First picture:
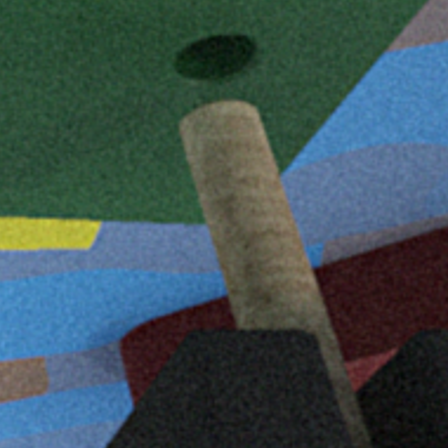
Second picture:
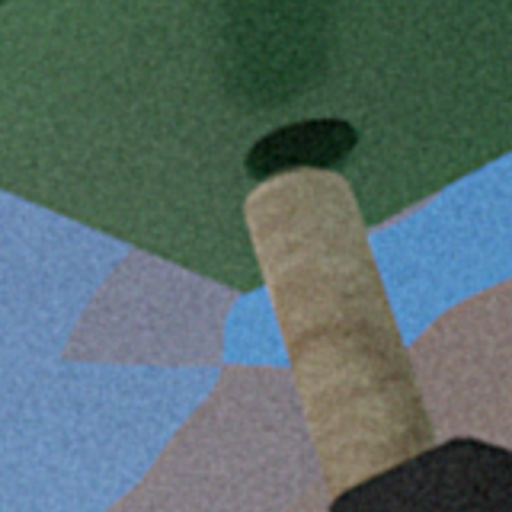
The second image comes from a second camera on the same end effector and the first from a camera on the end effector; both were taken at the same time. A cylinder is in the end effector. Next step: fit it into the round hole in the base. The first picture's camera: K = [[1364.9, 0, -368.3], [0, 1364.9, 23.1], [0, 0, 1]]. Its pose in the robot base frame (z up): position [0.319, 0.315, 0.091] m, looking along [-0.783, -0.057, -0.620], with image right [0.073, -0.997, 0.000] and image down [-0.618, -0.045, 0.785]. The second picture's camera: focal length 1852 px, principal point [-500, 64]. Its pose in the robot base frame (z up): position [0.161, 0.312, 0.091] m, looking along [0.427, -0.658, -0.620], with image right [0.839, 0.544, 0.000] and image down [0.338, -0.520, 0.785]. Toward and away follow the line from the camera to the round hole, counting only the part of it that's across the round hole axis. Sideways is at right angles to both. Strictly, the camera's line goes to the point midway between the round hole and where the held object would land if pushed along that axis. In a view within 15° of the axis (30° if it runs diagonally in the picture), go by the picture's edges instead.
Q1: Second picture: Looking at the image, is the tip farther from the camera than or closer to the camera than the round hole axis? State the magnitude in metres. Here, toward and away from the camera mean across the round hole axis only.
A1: Closer, 0.0019 m
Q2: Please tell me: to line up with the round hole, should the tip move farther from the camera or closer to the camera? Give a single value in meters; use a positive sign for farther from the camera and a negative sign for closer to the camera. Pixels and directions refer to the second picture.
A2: 0.0019
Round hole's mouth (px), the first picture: [215, 61]
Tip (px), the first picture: [215, 112]
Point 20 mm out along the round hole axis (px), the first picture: [299, 313]
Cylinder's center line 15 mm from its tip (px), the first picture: [275, 301]
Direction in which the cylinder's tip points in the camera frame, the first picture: [0.00, -0.78, 0.62]
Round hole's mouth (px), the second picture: [304, 152]
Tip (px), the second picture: [292, 186]
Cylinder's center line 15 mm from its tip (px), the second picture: [374, 441]
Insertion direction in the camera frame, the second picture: [0.00, -0.78, 0.62]
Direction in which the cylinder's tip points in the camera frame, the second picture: [0.00, -0.78, 0.62]
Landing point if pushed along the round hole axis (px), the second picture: [277, 140]
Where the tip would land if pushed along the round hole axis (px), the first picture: [204, 78]
